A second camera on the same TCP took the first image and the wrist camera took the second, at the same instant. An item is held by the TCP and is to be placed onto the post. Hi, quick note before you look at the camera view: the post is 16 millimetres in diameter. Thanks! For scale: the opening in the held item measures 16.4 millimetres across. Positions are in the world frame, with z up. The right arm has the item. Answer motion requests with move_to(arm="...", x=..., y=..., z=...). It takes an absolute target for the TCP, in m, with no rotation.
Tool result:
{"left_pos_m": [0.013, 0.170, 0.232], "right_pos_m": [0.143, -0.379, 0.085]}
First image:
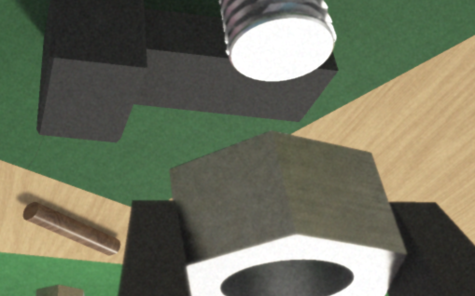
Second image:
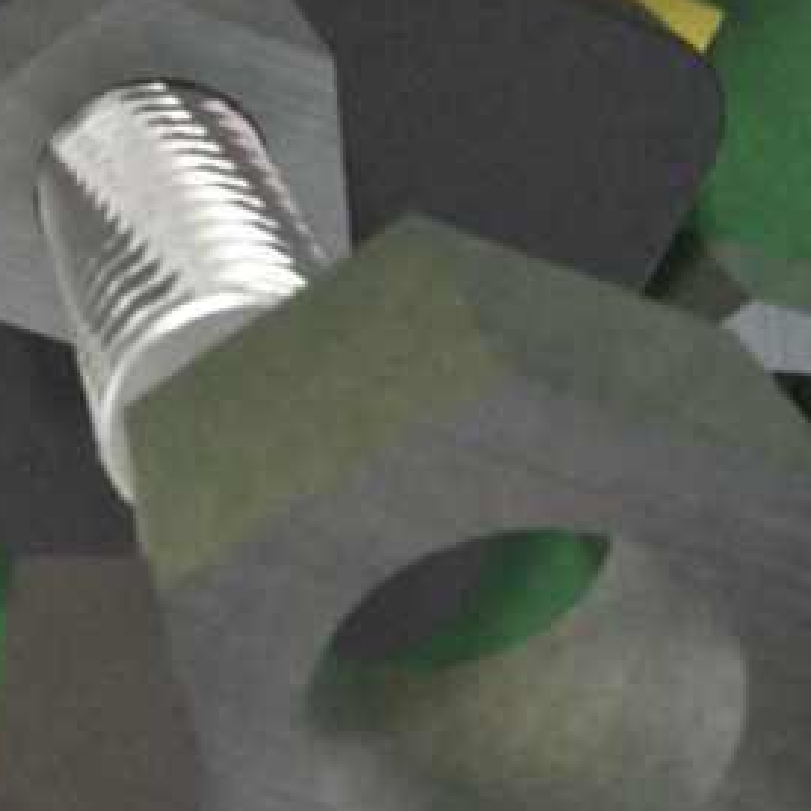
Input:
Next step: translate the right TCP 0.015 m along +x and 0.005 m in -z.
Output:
move_to(arm="right", x=0.158, y=-0.379, z=0.080)
